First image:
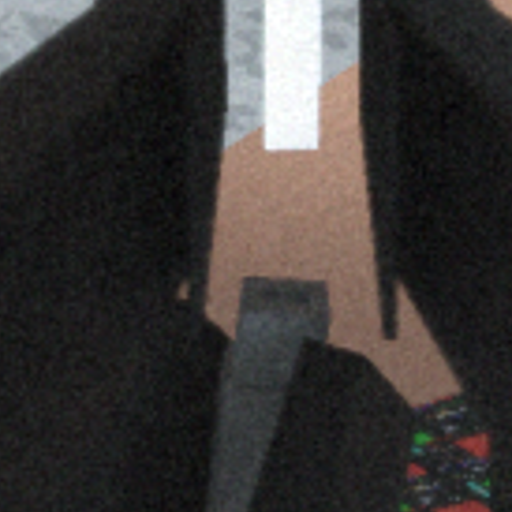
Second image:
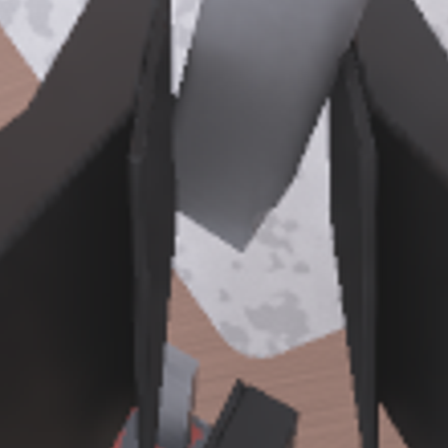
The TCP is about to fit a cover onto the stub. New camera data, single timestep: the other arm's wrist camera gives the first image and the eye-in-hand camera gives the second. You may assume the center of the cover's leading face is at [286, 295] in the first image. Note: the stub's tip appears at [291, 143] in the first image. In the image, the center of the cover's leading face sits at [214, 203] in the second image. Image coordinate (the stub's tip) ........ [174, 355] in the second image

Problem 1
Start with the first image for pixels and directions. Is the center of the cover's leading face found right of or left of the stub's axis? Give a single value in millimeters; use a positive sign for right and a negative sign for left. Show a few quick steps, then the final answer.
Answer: Leading end at [286, 295], stub at [291, 143]
Gap along the axis ≈ 22.7 mm
Pushed straight on, it lands at [286, 112]
Its miss has a component of 4.3 px left
Scale that way ≈ 9.83 px/mm
Offset = 4.3 / 9.83 = 0.4 mm
So: -0.4
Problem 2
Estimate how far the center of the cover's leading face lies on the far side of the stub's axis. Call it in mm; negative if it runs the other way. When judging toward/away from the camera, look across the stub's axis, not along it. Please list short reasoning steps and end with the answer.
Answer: The first image: leading end at [286, 295], stub at [291, 143]
The second image: leading end at [214, 203], stub at [174, 355]
Let g be the gap along the axis, d the offset away from the first image's camera, and s the offset to the right in the first image
s ≈ -0.4 mm
In the first image it looks 15.6 mm out along the axis: 0.82 g - 0.57 d = 15.6
In the second image it looks 13.6 mm out along the axis: 0.41 g + 0.83 d + 0.36 s = 13.6
Solving: g = 22.7 mm, d = 5.3 mm
So: 5.3
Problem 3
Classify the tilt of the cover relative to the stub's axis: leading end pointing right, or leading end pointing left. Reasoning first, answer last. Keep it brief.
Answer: Leading end at [286, 295]
20 mm back along its center line: [266, 442]
If it were straight, that would be at [285, 443]
The difference has a component of 19.2 px left
At about 8.86 px/mm, that's 19.2 / 8.86 = 2.2 mm
Its rear end leans asin(2.2 / 20) = 6° that way, so its leading end points right
So: Right
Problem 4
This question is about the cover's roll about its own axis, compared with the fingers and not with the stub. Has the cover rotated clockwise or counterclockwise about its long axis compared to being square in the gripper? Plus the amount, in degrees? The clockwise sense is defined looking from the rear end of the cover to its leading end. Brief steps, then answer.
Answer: Across its leading end, its midline runs from [242, 293] to [329, 297]
Square in the fingers, that would run from [248, 277] to [325, 314]
So it's rolled about 31° clockwise
So: 31 degrees clockwise
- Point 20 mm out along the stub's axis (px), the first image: [290, 310]
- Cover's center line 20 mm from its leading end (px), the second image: [251, 93]
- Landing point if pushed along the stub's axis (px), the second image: [201, 315]
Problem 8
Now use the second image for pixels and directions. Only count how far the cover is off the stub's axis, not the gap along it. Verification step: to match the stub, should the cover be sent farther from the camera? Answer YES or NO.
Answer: NO
